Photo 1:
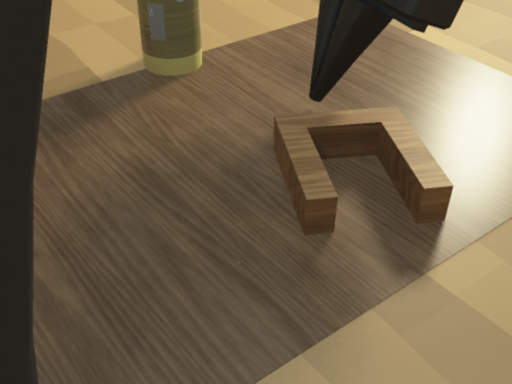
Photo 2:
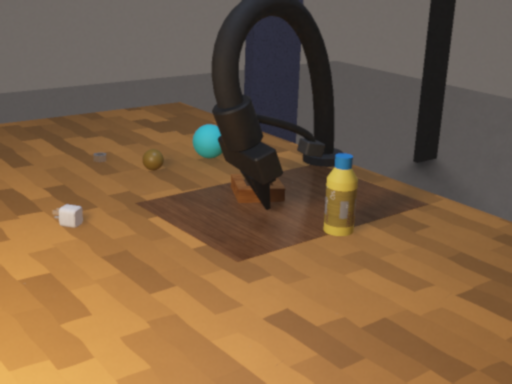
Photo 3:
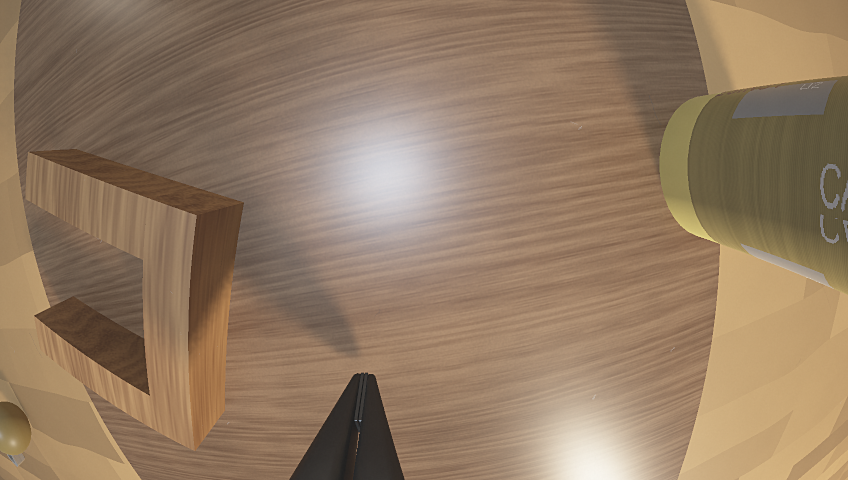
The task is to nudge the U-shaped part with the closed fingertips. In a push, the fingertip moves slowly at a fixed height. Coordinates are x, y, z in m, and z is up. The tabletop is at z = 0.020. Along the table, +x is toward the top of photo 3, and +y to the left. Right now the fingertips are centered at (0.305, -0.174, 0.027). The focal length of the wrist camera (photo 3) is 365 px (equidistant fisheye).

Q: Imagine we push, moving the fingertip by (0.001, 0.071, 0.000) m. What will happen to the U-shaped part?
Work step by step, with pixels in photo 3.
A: The push goes from (366, 379) to (181, 356).
In photo 3, it goes mostly left.
The center of mass is at (126, 298). Projected to the push's height, it's at (137, 292).
The push's line passes below the center of mass.
Pushing left, below the center of mass, turns it clockwise.
Answer: It slides, and turns clockwise by about 15° (seen from above).
